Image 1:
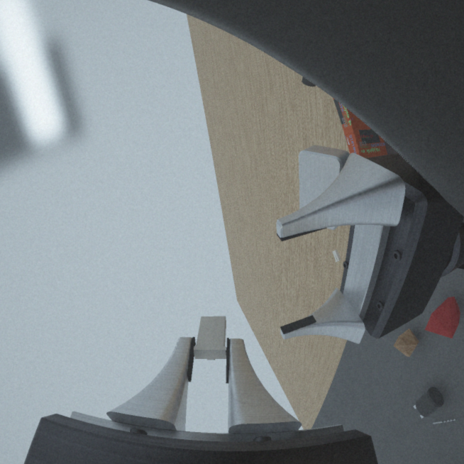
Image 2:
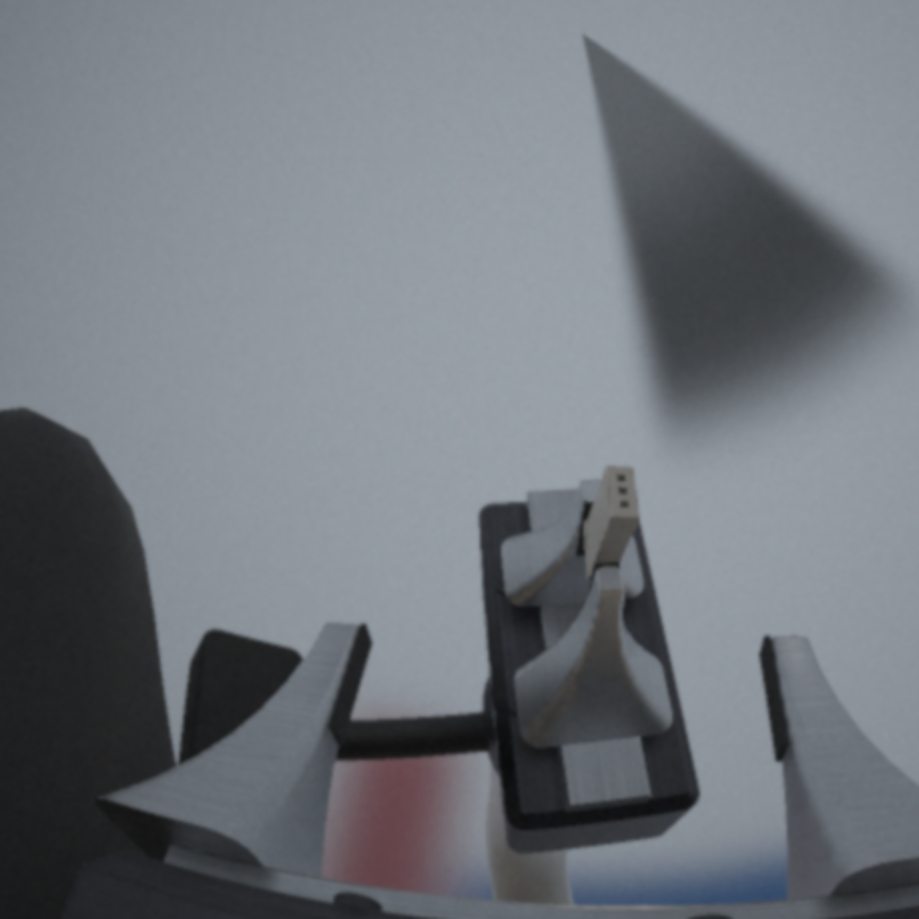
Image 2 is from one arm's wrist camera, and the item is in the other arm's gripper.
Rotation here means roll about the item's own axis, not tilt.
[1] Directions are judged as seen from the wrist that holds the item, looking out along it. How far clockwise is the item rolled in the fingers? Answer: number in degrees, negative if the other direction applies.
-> -5

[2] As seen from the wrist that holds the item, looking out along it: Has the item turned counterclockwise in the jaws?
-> yes

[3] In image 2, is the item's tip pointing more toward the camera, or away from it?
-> toward
